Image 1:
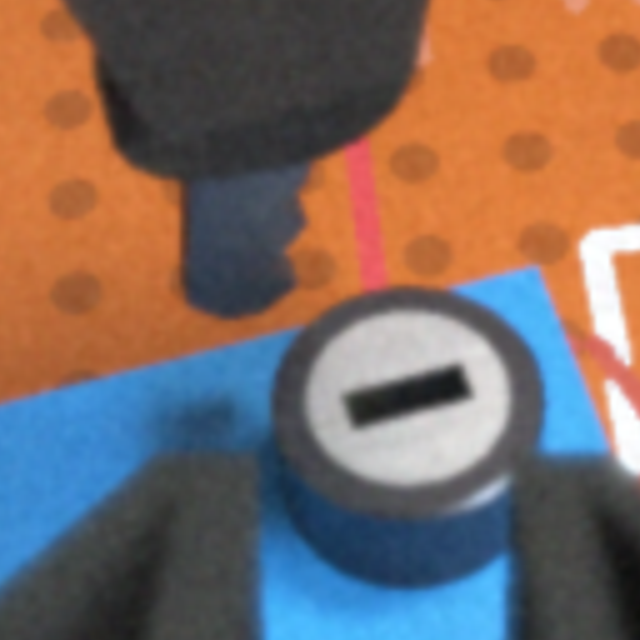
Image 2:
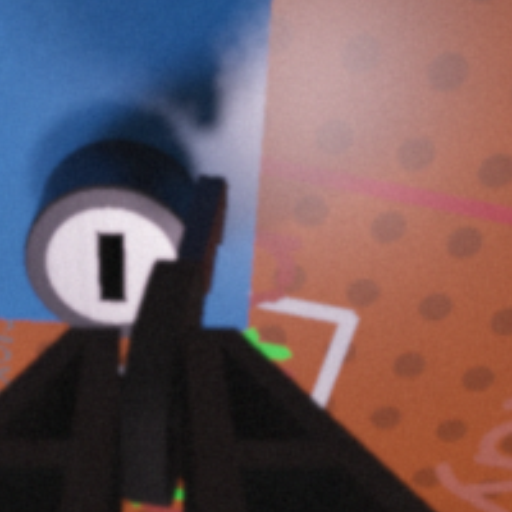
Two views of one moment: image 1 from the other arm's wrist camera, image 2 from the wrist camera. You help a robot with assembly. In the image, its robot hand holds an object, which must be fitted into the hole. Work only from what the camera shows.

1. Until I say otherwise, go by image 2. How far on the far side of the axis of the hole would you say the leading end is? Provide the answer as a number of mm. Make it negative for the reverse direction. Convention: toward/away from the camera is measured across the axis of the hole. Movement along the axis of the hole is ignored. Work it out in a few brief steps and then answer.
Image 2: leading end at (215, 194), hole at (111, 267)
Image 1: leading end at (239, 302), hole at (407, 396)
Let g be the gap along the axis, d the offset away from image 2's camera, and s the offset to the right in image 2
s ≈ 9.7 mm
In image 2 it looks -9.7 mm out along the axis: 0.54 g + 0.84 d - 0.07 s = -9.7
In image 1 it looks -12.2 mm across the axis (right is positive): 0.99 d - 0.13 s = -12.2
Solving: g = 0.5 mm, d = -11.0 mm
Final answer: -11.0

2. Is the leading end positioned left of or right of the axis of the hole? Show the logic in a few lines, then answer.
Leading end at (215, 194), hole at (111, 267)
Gap along the axis ≈ 0.4 mm
Pushed straight in, it lands at (215, 192)
Its miss has a component of 90.9 px right
Scale that way ≈ 9.35 px/mm
Offset = 90.9 / 9.35 = 9.7 mm
Final answer: Right

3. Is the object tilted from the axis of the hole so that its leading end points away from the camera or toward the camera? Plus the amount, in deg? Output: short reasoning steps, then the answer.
Leading end at (215, 194)
30 mm back along its center line: (160, 400)
If it were straight, that would be at (201, 374)
The difference has a component of 35.3 px away from the camera
At about 9.61 px/mm, that's 35.3 / 9.61 = 3.7 mm
Its rear end leans asin(3.7 / 30) = 7° that way, so its leading end points toward the camera
Final answer: 7 deg toward

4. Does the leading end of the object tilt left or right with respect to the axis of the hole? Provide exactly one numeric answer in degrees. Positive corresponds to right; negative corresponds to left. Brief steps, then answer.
Leading end at (215, 194)
30 mm back along its center line: (160, 400)
If it were straight, that would be at (201, 374)
The difference has a component of 34.5 px left
At about 12.3 px/mm, that's 34.5 / 12.3 = 2.8 mm
Its rear end leans asin(2.8 / 30) = 5° that way, so its leading end points right
Final answer: 5

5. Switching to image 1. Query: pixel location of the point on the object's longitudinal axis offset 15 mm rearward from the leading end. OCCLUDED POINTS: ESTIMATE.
(247, 182)

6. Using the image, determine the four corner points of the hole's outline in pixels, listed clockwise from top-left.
(340, 393), (462, 361), (475, 398), (352, 431)

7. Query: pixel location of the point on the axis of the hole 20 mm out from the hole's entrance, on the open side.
(403, 219)

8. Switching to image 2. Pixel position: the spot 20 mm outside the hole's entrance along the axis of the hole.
(87, 379)

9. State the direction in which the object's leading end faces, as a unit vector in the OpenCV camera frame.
[0.19, -0.73, 0.65]

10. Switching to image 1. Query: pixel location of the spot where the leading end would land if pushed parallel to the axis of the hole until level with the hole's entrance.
(239, 306)

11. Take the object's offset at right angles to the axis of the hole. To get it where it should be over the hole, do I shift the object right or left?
right

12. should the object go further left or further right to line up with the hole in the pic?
further right
